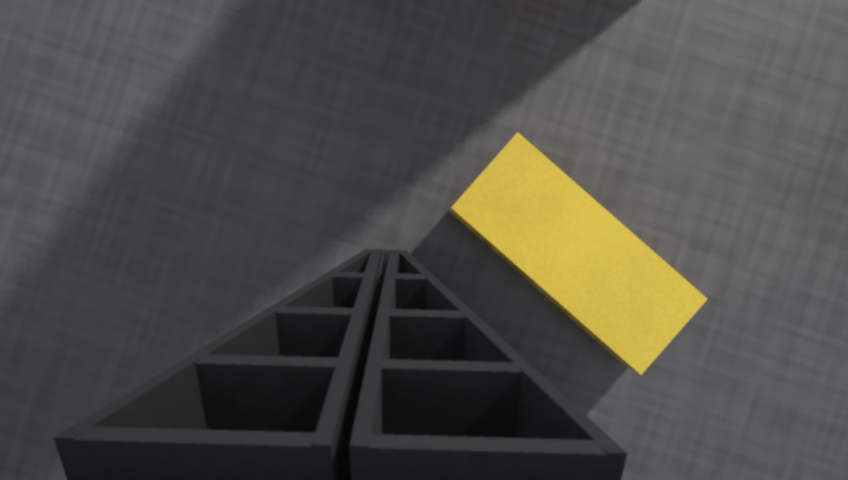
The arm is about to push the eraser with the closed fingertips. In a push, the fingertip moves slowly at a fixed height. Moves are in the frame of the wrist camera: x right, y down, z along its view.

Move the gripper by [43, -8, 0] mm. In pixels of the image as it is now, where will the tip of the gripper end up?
[585, 248]

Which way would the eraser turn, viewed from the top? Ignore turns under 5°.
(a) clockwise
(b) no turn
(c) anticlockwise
a
